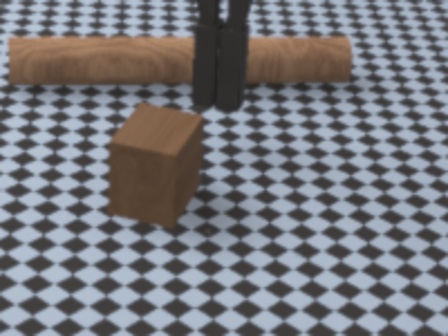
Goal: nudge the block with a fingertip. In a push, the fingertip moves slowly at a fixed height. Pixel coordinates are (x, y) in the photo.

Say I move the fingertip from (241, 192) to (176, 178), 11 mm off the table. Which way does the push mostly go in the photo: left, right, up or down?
left

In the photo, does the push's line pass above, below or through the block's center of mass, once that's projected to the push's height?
Through it

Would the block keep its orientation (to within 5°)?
Yes.
